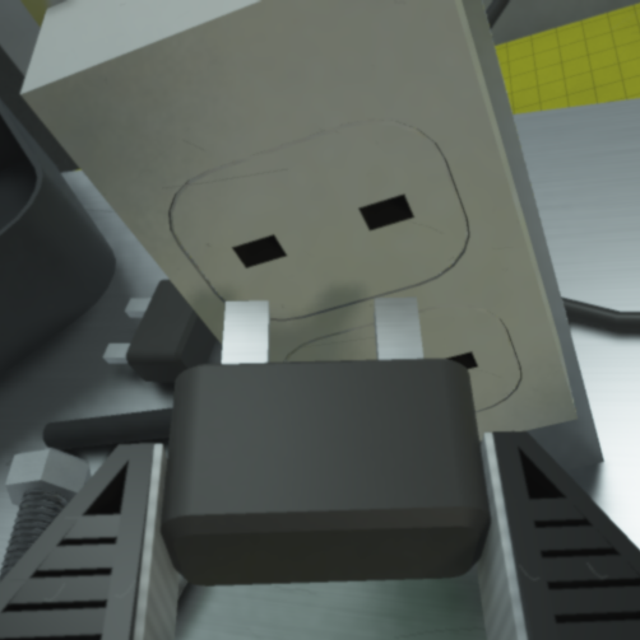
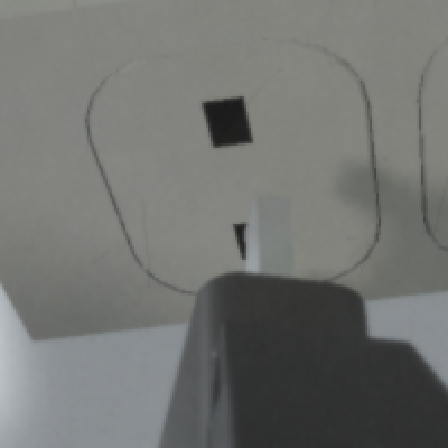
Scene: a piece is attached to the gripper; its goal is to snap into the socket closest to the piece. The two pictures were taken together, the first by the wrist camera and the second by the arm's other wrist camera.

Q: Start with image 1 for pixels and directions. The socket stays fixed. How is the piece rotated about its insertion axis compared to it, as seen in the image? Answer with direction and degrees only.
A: clockwise 21 degrees
